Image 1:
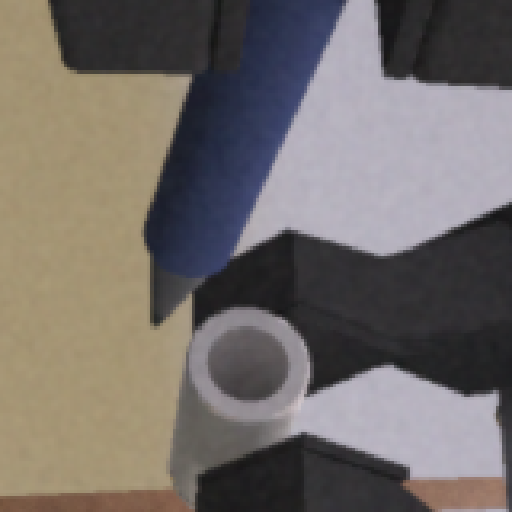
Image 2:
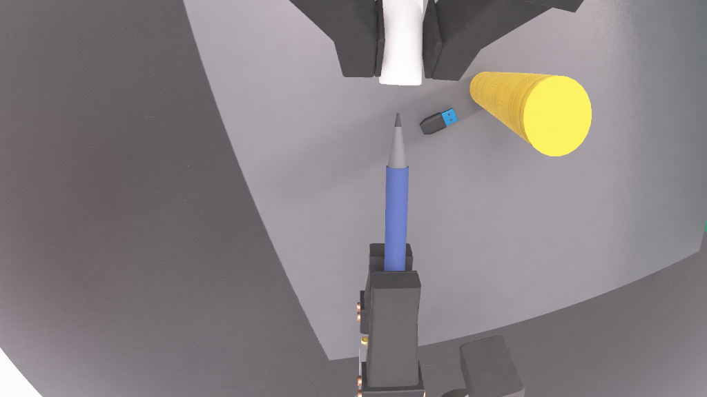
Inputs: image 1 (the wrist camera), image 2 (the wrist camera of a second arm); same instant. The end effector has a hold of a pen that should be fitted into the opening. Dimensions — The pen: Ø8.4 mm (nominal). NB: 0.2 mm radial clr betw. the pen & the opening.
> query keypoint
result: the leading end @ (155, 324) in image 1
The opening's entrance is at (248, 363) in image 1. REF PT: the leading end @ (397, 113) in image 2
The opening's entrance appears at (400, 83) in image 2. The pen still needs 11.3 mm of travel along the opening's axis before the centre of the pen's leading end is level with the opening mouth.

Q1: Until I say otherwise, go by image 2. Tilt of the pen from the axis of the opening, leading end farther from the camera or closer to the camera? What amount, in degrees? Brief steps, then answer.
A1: Leading end at (397, 113)
50 mm back along its center line: (395, 243)
If it were straight, that would be at (392, 237)
The difference has a component of 6.5 px closer to the camera
At about 1.23 px/mm, that's 6.5 / 1.23 = 5.3 mm
Its rear end leans asin(5.3 / 50) = 6° that way, so its leading end points farther from the camera
So: farther, 6 deg

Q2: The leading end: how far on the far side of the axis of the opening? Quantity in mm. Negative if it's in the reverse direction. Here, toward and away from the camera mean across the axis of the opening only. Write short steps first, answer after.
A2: Image 2: leading end at (397, 113), opening at (400, 83)
Image 1: leading end at (155, 324), opening at (248, 363)
Let g be the gap along the axis, d the offset away from image 2's camera, and s the offset to the right in image 2
s ≈ -0.5 mm
In image 2 it looks 10.6 mm out along the axis: 1.0 g - 0.06 d = 10.6
In image 1 it looks -10.0 mm across the axis (right is positive): -0.93 d + 0.38 s = -10.0
Solving: g = 11.2 mm, d = 10.5 mm
So: +10.5

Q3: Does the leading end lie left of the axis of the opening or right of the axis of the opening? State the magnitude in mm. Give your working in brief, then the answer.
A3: Leading end at (397, 113), opening at (400, 83)
Gap along the axis ≈ 11.3 mm
Pushed straight in, it lands at (398, 81)
Its miss has a component of 1.5 px left
Scale that way ≈ 2.98 px/mm
Offset = 1.5 / 2.98 = 0.5 mm
So: left, 0.5 mm

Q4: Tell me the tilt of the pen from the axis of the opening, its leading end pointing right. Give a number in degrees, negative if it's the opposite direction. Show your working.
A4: Leading end at (397, 113)
50 mm back along its center line: (395, 243)
If it were straight, that would be at (392, 237)
The difference has a component of 3.3 px right
At about 2.5 px/mm, that's 3.3 / 2.5 = 1.3 mm
Its rear end leans asin(1.3 / 50) = 1° that way, so its leading end points left
So: -1

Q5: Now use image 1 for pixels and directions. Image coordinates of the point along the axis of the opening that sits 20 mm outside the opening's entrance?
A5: (269, 280)

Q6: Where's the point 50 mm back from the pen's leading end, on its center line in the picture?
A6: (262, 47)

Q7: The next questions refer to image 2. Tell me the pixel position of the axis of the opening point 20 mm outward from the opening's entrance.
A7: (398, 143)

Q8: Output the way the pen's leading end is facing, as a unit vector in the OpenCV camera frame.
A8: [-0.01, -0.96, -0.28]

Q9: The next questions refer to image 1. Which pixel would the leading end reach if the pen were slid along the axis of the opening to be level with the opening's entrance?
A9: (150, 369)
